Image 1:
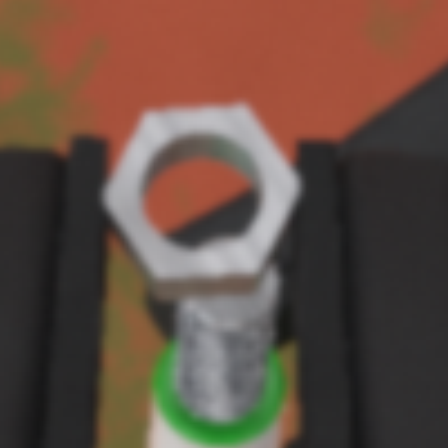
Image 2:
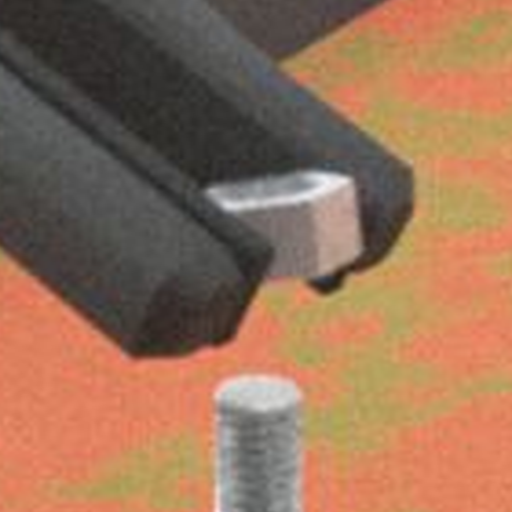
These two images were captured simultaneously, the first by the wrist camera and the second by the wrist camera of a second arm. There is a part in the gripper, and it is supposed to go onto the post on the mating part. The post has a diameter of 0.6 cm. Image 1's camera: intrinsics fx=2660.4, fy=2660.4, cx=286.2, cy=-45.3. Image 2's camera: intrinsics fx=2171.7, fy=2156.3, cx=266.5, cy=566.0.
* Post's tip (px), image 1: (229, 280)
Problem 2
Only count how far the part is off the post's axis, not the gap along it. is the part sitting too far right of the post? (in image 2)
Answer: yes
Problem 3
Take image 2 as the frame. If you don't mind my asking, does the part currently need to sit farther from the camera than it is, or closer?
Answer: closer
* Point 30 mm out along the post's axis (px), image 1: (252, 31)
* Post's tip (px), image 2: (258, 390)
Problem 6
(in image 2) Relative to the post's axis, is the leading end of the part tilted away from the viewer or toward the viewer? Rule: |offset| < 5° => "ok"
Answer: Toward
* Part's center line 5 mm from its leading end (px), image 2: (267, 191)
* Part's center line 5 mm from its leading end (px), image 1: (202, 191)
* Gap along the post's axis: 8 mm
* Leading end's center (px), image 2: (277, 267)
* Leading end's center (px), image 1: (201, 216)
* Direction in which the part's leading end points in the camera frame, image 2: [0.13, 0.93, 0.35]
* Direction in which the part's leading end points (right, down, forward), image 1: [-0.03, 0.37, 0.93]
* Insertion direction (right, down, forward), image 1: [-0.06, 0.52, 0.85]
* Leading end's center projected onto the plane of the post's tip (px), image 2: (277, 382)
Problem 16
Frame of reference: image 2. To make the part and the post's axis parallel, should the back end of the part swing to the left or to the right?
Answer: Right
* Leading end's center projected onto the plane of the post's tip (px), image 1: (197, 276)
